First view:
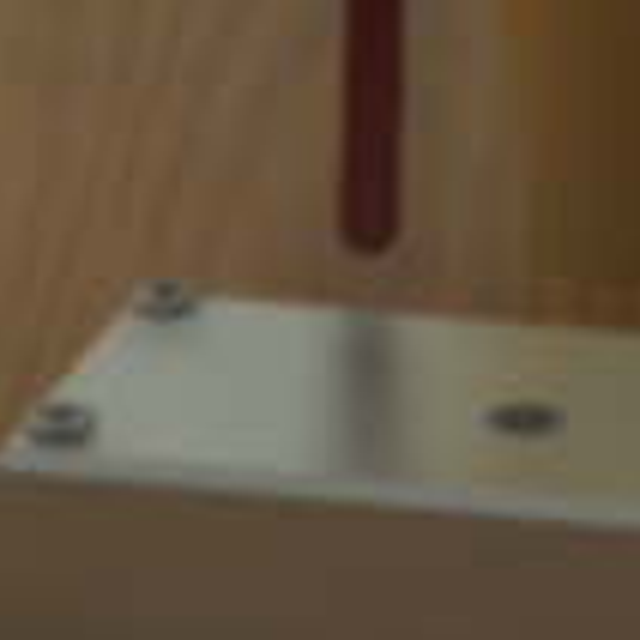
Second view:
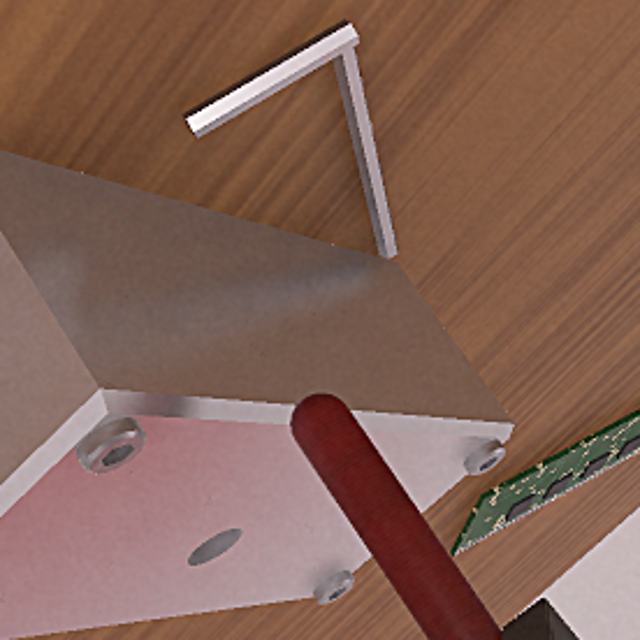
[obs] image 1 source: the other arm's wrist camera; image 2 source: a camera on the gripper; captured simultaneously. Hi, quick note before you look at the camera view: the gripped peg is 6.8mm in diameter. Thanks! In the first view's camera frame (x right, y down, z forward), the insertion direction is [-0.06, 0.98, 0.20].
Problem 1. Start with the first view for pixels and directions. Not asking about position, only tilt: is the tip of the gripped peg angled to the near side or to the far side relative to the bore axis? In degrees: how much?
0 degrees
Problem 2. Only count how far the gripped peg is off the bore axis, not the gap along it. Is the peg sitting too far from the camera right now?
Yes
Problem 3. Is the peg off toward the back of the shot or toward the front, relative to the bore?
Toward the back
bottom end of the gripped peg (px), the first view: (368, 254)
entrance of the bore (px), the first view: (525, 419)
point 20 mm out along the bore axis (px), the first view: (532, 231)
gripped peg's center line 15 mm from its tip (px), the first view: (371, 126)
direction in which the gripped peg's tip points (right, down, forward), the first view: [-0.06, 0.98, 0.20]
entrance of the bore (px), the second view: (215, 547)
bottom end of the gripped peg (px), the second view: (305, 400)
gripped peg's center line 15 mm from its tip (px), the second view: (379, 508)
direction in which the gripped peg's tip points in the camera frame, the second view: [-0.57, -0.77, 0.29]
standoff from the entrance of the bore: 3.4 mm
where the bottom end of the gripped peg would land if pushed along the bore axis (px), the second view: (289, 376)
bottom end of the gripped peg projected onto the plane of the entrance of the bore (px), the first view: (367, 284)
